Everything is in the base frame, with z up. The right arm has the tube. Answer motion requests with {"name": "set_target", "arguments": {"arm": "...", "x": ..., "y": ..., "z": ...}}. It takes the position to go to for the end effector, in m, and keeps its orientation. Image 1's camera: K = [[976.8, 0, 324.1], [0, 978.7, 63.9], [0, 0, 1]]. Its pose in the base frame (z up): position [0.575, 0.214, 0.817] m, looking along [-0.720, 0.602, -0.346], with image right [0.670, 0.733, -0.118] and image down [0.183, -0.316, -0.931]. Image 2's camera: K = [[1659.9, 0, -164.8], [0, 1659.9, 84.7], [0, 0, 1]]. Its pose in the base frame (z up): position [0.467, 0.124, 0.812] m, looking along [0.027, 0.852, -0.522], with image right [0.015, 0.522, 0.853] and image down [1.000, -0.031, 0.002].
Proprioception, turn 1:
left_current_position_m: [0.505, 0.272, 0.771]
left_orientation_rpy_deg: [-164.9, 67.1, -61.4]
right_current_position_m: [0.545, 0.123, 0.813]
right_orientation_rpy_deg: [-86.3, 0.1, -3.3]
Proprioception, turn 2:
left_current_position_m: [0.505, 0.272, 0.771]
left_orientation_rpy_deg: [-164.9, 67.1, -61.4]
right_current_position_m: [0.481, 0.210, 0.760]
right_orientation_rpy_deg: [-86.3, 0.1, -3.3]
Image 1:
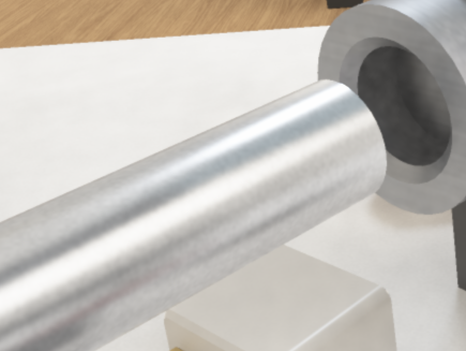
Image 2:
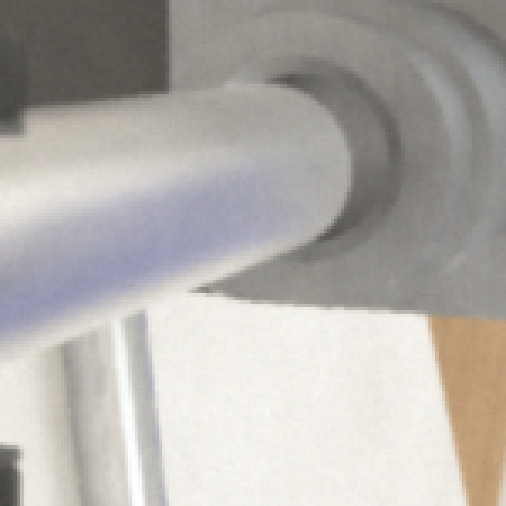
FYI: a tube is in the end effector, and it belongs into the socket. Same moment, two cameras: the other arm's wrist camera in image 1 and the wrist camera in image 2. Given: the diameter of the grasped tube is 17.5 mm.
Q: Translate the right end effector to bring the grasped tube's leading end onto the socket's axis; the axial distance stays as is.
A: {"name": "set_target", "arguments": {"arm": "right", "x": 0.481, "y": 0.210, "z": 0.760}}

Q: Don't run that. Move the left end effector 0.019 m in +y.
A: {"name": "set_target", "arguments": {"arm": "left", "x": 0.505, "y": 0.291, "z": 0.771}}
